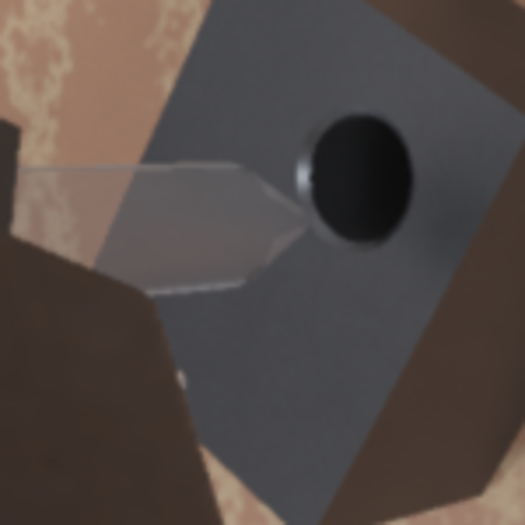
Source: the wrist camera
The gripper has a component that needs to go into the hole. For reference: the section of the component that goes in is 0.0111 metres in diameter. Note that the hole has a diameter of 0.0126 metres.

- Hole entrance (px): (354, 178)
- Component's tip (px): (295, 220)
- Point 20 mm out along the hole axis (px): (218, 183)
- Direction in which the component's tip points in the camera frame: [0.68, -0.01, 0.73]
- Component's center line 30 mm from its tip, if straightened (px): (62, 234)
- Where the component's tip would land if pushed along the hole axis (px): (359, 216)
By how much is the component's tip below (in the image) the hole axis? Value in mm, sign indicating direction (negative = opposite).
3.7
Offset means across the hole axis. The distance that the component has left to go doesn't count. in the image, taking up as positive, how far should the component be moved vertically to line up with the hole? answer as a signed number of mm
+3.7 mm
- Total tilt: 0°
